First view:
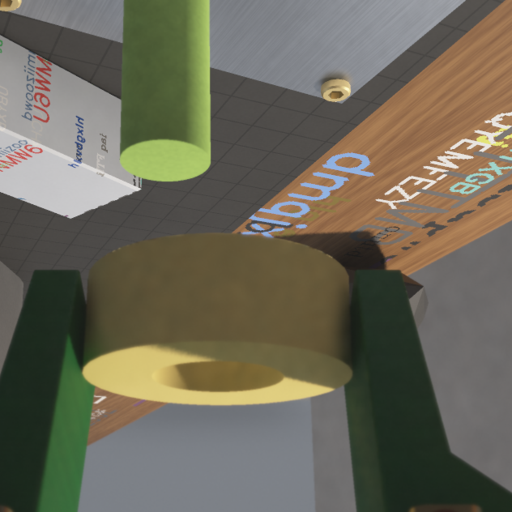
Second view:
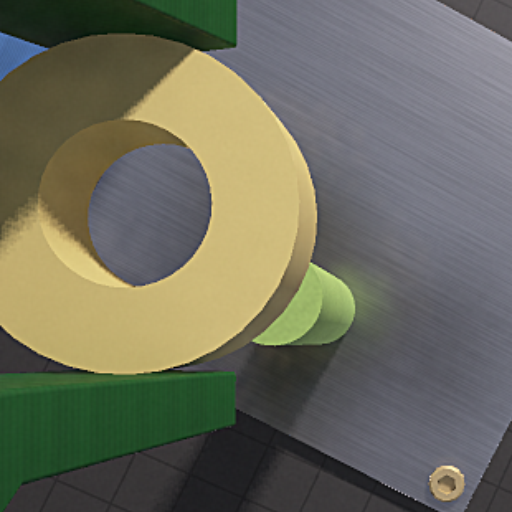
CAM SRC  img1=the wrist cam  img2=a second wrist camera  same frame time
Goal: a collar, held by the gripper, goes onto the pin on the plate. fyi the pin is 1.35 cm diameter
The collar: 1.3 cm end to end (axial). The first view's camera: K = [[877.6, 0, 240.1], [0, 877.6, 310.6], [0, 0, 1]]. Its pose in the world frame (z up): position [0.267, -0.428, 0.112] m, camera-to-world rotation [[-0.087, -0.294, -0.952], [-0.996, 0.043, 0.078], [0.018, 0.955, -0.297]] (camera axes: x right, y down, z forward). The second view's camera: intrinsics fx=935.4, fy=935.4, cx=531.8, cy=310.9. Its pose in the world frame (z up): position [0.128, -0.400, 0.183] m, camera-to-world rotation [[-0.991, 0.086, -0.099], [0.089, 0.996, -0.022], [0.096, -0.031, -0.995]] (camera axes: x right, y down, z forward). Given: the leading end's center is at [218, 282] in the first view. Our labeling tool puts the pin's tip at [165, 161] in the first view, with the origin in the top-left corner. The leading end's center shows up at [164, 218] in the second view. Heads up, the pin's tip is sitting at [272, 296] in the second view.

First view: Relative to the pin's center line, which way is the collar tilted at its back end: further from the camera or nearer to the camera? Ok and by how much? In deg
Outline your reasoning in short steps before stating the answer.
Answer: If it were straight, the collar would be seen about 71° from end-on
It's seen about 70° from end-on
Its back end leans 71 - 70 = 1° nearer to the camera, so its leading end points further from the camera
Answer: 1° nearer
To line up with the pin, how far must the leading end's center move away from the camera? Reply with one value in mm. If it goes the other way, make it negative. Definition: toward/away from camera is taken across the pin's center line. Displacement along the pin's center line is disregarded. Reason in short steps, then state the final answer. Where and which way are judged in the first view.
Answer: Leading end at [218, 282], pin at [165, 161]
Gap along the axis ≈ 22.1 mm
Pushed straight on, it lands at [217, 133]
Its miss has a component of 28.4 px nearer to the camera
Scale that way ≈ 3.28 px/mm
Offset = 28.4 / 3.28 = 8.7 mm
Answer: 8.7
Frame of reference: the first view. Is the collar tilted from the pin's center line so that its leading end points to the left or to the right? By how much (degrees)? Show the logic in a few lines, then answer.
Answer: Leading end at [218, 282]
10 mm back along its center line: [218, 355]
If it were straight, that would be at [219, 355]
The difference has a component of 1.4 px to the left
At about 7.73 px/mm, that's 1.4 / 7.73 = 0.2 mm
Its back end leans asin(0.2 / 10) = 1° that way, so its leading end points to the right
Answer: 1° right
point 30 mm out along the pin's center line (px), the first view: [163, 356]
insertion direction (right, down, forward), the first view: [-0.02, -0.95, 0.30]
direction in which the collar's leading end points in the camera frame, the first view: [0.00, -0.95, 0.31]
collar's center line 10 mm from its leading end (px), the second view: [135, 207]
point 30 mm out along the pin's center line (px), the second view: [222, 283]
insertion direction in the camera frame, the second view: [-0.10, 0.03, 0.99]
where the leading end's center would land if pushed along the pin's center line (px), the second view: [212, 238]
